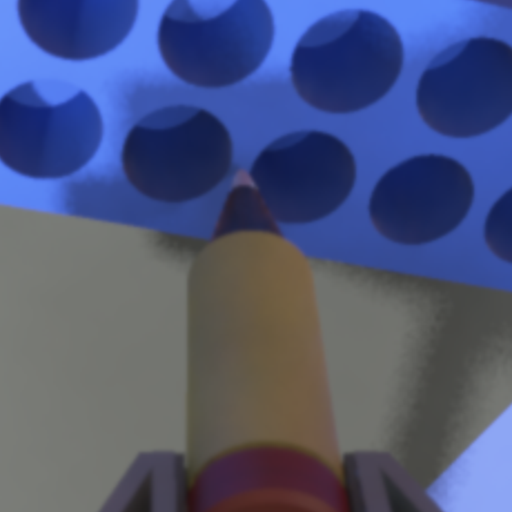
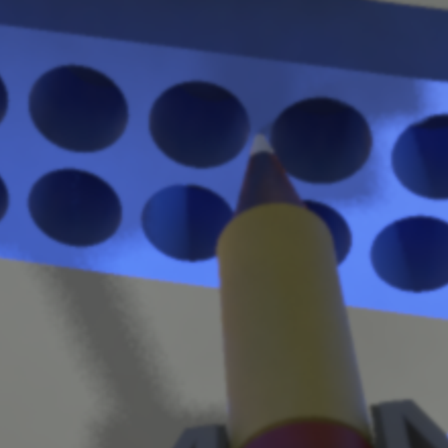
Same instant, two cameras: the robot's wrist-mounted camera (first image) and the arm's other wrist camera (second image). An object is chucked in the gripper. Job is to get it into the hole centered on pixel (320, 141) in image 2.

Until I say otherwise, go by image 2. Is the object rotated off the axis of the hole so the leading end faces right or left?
left

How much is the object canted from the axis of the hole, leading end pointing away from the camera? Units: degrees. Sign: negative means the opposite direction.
-1
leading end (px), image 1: (241, 174)
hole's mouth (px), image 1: (177, 154)
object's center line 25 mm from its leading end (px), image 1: (247, 252)
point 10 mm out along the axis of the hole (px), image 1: (184, 185)
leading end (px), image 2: (259, 138)
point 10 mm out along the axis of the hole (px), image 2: (319, 170)
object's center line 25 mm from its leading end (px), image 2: (270, 218)
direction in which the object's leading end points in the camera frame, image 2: [-0.03, -0.57, 0.82]
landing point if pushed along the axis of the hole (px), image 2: (260, 132)
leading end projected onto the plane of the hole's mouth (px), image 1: (239, 167)

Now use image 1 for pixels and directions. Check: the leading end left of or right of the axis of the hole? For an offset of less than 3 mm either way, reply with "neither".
right
